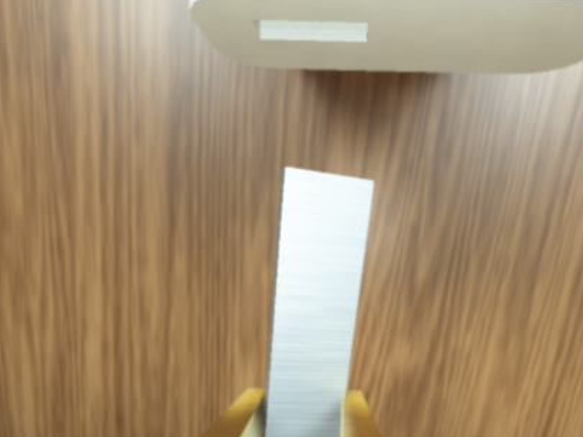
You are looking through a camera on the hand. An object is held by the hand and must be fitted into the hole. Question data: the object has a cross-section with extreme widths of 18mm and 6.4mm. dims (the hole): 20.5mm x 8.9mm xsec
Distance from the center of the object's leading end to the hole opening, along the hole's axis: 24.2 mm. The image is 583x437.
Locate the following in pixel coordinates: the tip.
x=327, y=175
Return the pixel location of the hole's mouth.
x=312, y=31
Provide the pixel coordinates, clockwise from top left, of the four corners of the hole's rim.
x=251, y=20, x=368, y=23, x=366, y=41, x=260, y=39
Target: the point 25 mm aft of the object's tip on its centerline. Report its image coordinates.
x=314, y=296
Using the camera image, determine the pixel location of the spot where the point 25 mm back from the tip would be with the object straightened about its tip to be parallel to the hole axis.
x=326, y=298
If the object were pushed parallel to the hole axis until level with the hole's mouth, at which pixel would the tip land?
x=328, y=36
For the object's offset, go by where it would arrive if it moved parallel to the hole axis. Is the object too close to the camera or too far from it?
Too far
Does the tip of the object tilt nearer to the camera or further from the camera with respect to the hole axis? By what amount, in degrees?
nearer, 1°
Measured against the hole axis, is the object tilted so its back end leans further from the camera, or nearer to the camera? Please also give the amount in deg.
further, 1°
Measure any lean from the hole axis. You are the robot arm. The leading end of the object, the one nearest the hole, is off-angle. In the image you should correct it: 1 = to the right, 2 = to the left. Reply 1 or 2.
2
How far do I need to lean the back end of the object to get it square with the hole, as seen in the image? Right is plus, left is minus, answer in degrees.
6°
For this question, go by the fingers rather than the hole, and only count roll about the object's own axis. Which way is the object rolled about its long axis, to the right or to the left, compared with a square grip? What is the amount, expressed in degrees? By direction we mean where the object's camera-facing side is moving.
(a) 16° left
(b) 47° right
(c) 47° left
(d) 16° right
d
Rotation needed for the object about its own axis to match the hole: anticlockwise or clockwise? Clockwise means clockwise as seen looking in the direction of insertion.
anticlockwise
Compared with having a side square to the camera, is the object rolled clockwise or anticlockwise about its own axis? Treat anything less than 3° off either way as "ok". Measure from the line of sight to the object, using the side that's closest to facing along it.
clockwise
